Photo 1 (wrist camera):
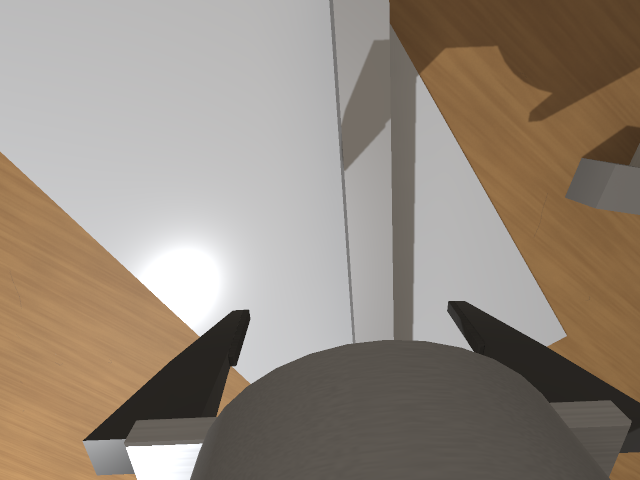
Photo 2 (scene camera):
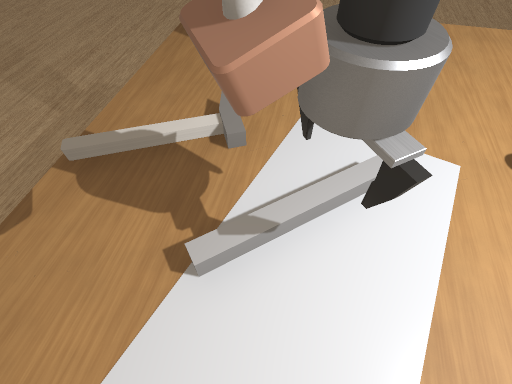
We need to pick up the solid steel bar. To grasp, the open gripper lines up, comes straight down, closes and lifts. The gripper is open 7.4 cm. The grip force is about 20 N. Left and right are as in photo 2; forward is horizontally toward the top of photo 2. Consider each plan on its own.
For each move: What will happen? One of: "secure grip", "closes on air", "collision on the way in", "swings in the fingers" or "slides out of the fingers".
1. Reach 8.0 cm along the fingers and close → secure grip
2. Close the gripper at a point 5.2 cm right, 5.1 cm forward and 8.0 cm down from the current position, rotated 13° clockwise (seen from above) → swings in the fingers
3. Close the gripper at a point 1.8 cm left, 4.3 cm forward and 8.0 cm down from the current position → collision on the way in
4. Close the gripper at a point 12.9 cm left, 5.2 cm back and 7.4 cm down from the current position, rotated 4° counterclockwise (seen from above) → closes on air
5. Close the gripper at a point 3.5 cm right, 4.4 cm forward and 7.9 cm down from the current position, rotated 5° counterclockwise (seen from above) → swings in the fingers
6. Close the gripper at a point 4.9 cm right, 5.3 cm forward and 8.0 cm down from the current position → swings in the fingers
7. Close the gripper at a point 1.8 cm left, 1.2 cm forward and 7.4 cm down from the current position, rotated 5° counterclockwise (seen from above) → secure grip
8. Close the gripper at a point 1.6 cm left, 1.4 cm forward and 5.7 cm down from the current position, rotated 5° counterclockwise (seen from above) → closes on air
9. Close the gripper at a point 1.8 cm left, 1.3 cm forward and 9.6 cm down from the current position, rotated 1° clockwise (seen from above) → collision on the way in
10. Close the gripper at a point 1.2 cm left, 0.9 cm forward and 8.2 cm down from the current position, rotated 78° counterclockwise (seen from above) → collision on the way in
